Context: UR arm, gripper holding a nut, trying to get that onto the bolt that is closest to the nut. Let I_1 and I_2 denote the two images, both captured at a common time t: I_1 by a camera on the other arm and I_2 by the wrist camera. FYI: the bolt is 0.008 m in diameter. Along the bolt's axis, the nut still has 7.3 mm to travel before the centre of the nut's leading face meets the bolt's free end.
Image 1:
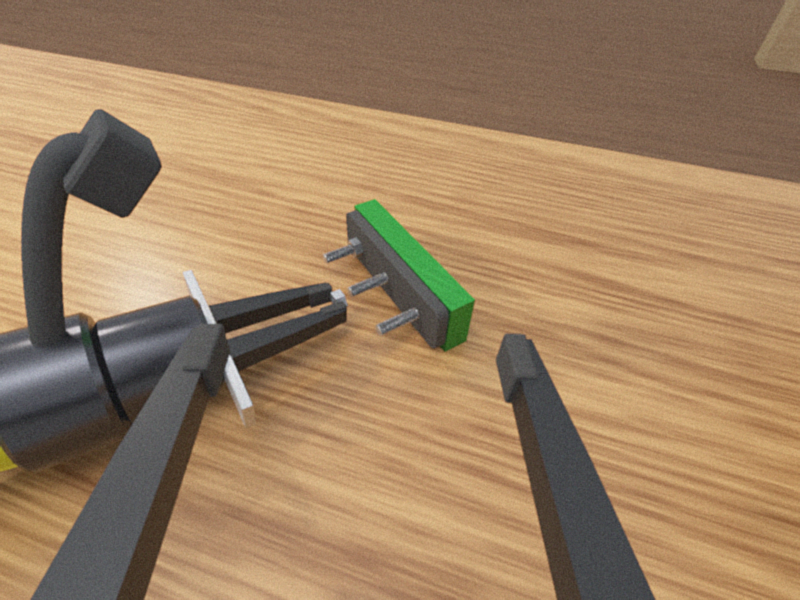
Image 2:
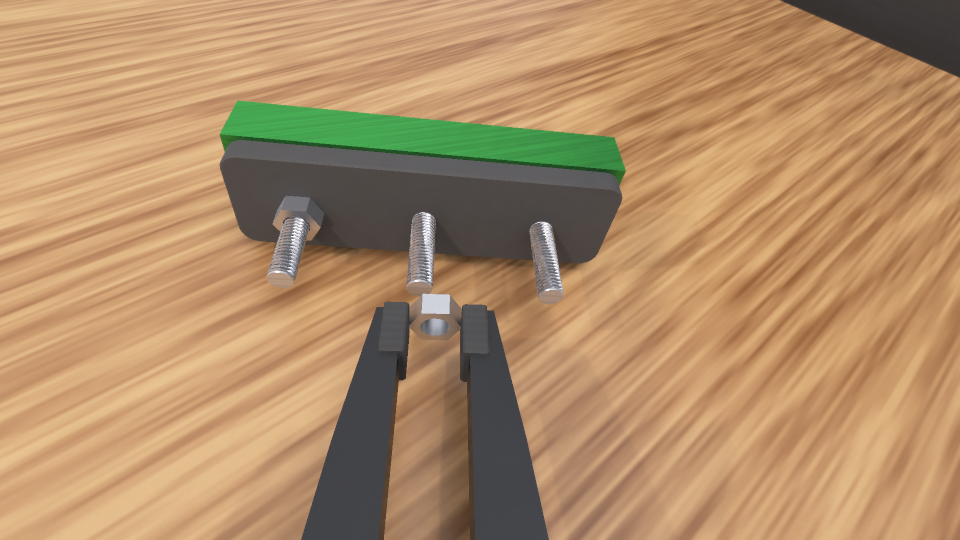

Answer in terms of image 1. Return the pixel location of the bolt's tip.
(349, 292)
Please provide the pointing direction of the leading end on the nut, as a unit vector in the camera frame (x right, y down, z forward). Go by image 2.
[-0.02, -0.76, 0.65]
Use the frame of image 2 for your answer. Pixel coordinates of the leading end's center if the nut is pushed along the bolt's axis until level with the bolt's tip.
(436, 287)
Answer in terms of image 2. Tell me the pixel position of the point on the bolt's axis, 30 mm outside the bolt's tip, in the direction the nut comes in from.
(413, 381)
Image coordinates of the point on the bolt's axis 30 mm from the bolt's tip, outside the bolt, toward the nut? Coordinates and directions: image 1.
(309, 308)
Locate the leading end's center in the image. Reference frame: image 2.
(435, 307)
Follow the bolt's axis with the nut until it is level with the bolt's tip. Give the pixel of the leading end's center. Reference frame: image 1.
(352, 295)
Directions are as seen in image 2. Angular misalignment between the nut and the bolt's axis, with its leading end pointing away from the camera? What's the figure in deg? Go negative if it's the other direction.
0
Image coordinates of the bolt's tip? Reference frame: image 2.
(419, 289)
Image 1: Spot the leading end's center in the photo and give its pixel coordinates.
(343, 299)
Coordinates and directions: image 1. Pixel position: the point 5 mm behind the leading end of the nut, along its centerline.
(336, 301)
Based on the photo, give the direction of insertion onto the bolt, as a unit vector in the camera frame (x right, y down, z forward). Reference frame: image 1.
[0.85, -0.37, 0.38]
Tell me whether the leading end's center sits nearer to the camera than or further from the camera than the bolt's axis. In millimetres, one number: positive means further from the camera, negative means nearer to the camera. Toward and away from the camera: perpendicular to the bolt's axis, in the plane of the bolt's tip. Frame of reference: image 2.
-1.3
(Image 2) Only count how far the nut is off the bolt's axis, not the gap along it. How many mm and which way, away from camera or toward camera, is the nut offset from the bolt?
1.3 mm toward the camera.
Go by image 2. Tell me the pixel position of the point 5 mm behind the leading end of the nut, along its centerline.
(435, 321)
